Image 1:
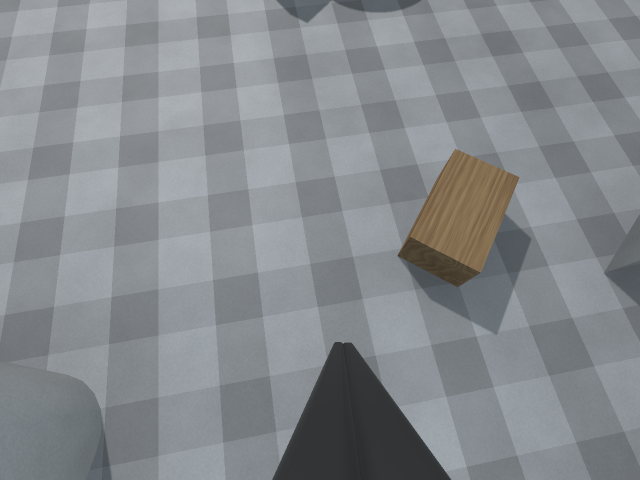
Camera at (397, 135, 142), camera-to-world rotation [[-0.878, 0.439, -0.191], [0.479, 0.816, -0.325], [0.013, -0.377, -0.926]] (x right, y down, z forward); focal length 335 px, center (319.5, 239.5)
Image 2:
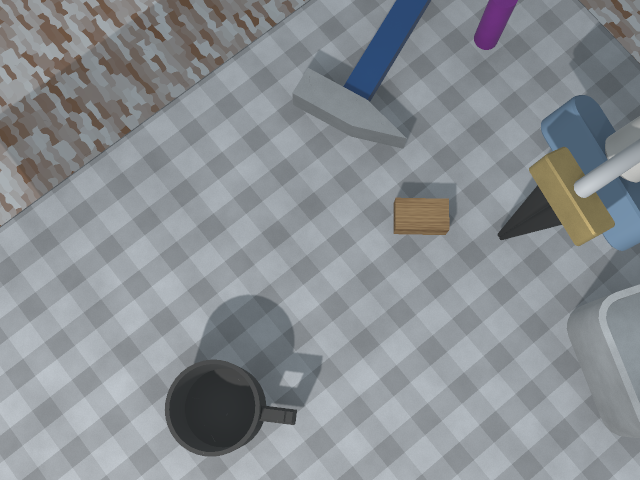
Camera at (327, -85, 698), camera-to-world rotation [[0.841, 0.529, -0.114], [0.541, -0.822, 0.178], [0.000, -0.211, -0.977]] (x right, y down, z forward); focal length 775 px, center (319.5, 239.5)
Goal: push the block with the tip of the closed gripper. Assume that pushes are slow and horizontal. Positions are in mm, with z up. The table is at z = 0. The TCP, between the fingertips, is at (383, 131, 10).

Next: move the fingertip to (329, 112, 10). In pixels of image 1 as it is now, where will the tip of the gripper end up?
(431, 243)

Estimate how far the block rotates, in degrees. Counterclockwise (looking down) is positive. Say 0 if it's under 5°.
0

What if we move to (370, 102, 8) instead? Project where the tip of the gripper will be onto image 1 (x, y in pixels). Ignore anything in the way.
(333, 267)
